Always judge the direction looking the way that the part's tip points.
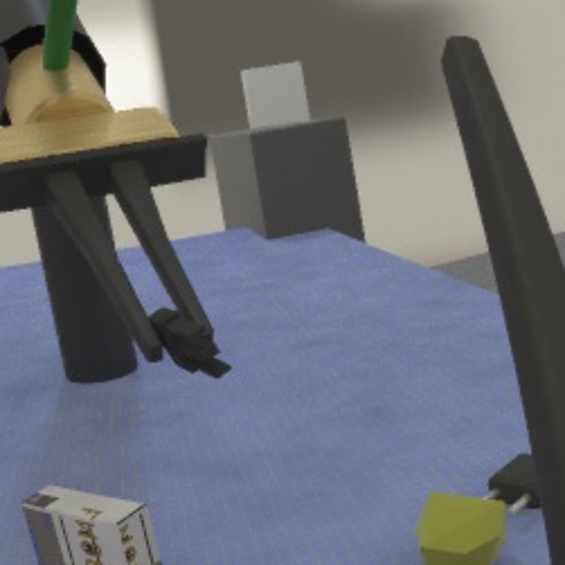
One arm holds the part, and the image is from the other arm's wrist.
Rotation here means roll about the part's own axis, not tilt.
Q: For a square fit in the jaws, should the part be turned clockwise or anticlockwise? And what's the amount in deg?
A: 22° anticlockwise
